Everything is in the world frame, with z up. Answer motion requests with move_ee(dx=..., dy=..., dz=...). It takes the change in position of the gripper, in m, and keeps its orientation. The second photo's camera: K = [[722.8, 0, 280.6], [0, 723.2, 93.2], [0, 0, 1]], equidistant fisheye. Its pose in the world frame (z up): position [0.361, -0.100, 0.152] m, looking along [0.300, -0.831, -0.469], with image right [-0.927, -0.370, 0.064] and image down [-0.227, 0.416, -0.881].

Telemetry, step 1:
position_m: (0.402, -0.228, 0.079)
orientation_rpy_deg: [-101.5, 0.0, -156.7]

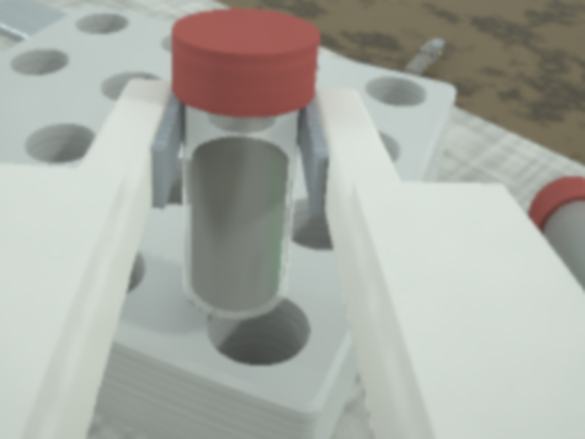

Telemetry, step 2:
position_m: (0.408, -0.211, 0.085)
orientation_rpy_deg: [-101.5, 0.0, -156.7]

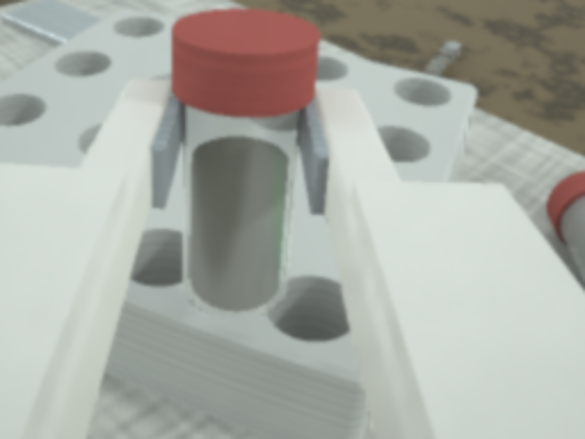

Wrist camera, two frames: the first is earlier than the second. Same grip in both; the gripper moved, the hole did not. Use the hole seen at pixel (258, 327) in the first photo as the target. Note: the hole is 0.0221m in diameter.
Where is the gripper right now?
(0.408, -0.211, 0.085)

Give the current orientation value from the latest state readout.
[-101.5, 0.0, -156.7]

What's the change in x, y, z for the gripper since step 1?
(0.006, 0.017, 0.006)
